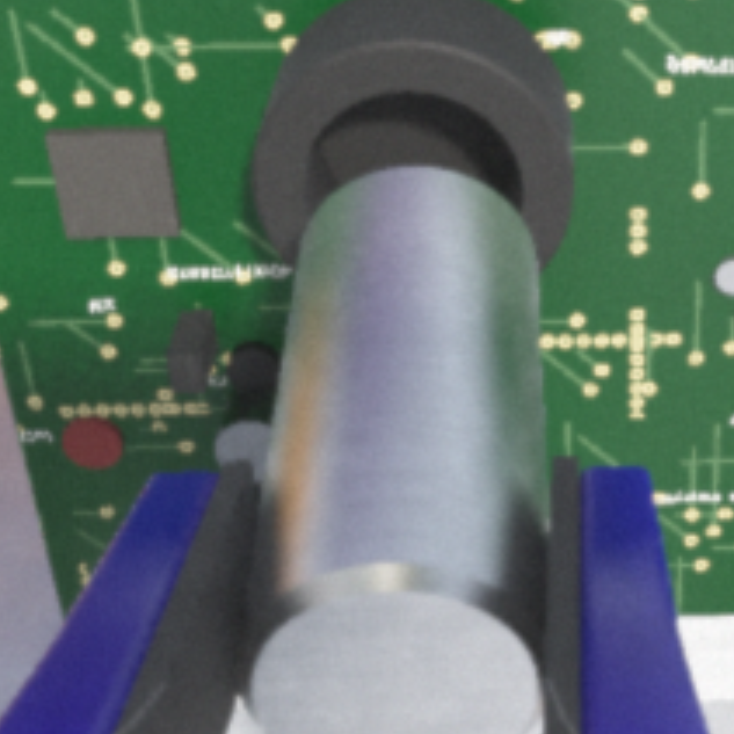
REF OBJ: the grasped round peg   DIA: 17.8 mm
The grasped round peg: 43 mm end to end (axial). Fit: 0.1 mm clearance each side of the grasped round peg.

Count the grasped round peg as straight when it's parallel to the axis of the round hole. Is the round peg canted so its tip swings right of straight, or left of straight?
Left
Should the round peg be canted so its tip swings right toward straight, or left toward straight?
Right
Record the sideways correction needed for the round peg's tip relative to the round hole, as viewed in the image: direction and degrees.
Right, 2°
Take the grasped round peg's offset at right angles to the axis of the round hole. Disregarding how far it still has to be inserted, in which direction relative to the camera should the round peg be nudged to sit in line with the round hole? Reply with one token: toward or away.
away
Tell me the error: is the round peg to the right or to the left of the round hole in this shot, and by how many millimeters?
To the right, 1.1 millimeters
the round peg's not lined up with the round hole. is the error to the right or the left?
to the right
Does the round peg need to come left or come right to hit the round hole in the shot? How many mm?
Left, 1.1 mm
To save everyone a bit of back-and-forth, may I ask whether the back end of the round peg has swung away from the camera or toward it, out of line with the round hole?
Away
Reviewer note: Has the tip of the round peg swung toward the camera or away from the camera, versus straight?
The tip has swung 3° toward the camera.
